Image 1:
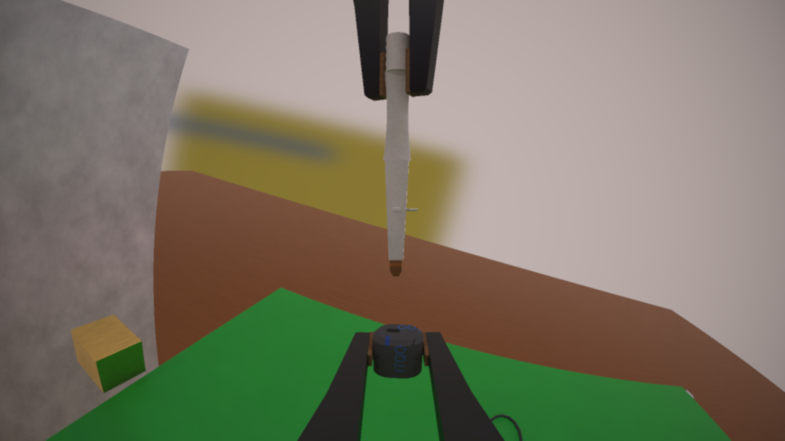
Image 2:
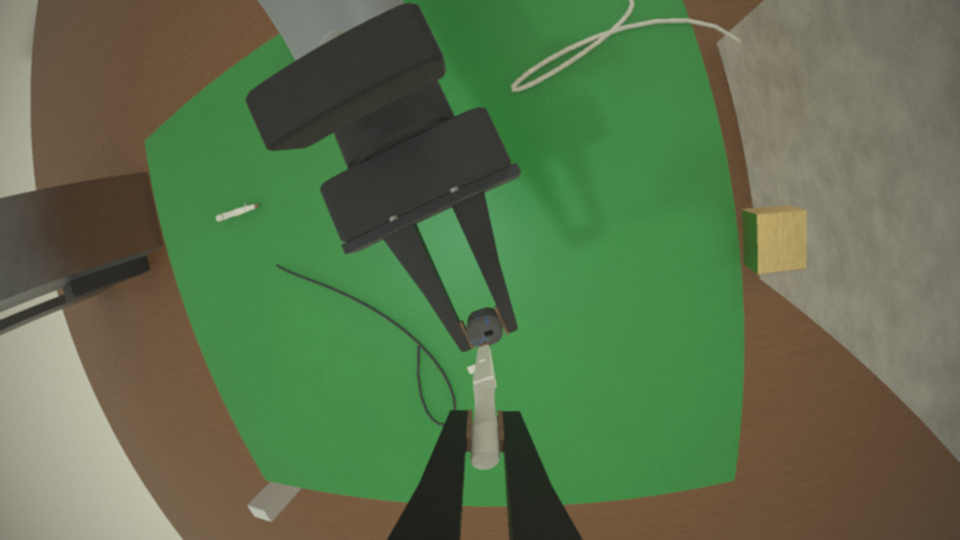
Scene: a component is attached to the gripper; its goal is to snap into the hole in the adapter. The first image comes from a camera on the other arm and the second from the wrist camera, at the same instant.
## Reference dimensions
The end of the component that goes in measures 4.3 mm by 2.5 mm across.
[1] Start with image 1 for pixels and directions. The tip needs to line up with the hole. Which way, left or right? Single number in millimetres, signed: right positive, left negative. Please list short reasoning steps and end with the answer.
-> Tip at (395, 275), hole at (393, 330)
Gap along the axis ≈ 23.5 mm
Pushed straight in, it lands at (395, 335)
Its miss has a component of 2.0 px right
Scale that way ≈ 2.65 px/mm
Offset = 2.0 / 2.65 = 0.8 mm
Final answer: -0.8
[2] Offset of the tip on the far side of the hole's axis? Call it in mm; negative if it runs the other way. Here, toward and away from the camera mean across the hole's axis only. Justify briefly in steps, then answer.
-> Image 1: tip at (395, 275), hole at (393, 330)
Image 2: tip at (484, 343), hole at (488, 333)
Let g be the gap along the axis, d the offset away from image 1's camera, and s the offset to the right in image 1
s ≈ 0.8 mm
In image 1 it looks 19.1 mm out along the axis: 0.9 g + 0.43 d = 19.1
In image 2 it looks 4.9 mm out along the axis: 0.37 g + 0.87 d + 0.33 s = 4.9
Solving: g = 23.4 mm, d = -4.6 mm
Final answer: -4.6
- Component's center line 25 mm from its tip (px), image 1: (396, 204)
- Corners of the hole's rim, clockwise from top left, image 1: (387, 328), (399, 328), (399, 332), (386, 331)
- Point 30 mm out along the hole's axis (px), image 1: (393, 254)
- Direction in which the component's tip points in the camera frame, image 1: [-0.01, 0.99, 0.11]
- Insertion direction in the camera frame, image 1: [-0.01, 0.99, 0.11]
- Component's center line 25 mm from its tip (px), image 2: (484, 367)
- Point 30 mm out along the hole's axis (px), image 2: (489, 357)
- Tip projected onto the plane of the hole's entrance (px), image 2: (484, 326)
